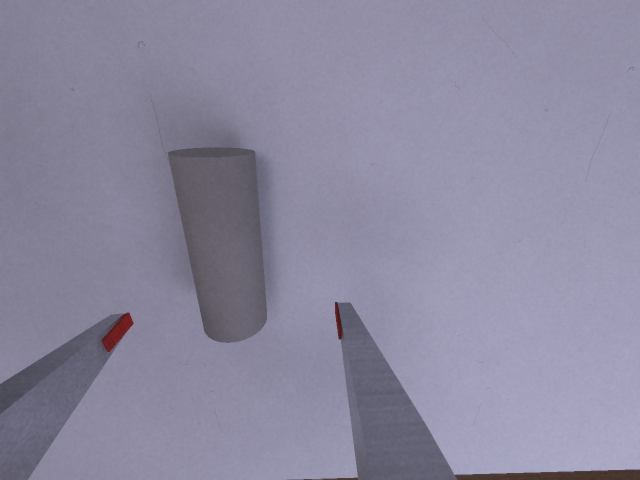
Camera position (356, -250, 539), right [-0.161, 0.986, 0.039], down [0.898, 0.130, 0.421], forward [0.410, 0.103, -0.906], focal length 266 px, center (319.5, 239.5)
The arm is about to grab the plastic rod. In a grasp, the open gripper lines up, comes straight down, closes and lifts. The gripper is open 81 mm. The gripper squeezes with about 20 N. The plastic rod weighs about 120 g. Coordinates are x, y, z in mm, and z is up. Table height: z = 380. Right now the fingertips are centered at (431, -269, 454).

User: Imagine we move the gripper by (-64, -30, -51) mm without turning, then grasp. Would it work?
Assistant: No.

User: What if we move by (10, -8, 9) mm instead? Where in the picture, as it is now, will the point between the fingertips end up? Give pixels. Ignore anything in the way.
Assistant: (205, 346)

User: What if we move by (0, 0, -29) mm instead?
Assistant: (248, 274)

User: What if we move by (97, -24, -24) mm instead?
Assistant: (200, 405)

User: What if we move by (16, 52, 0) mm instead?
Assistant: (353, 351)

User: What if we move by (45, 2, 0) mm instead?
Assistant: (235, 387)

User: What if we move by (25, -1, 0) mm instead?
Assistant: (230, 356)
